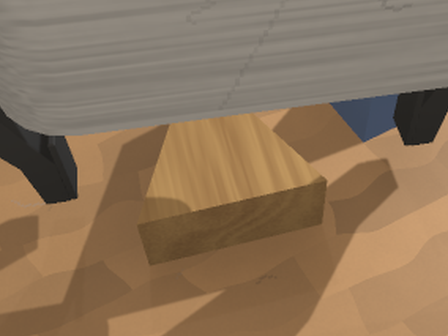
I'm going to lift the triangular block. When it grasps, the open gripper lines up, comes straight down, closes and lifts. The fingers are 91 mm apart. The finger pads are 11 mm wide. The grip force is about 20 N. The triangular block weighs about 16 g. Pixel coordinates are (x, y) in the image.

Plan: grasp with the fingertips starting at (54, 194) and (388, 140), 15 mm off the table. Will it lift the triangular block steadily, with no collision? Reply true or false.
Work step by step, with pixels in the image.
Way in: clear.
The fingers overlap it by 6 mm from their tips.
Width at the pads: 38 mm
Once gripped, the pads press on it about 25° from head-on.
Weight: about 16 g
Center of mass: (220, 171), 2 mm horizontally from the middle of where it's gripped
The pads can hold that.
Answer: true
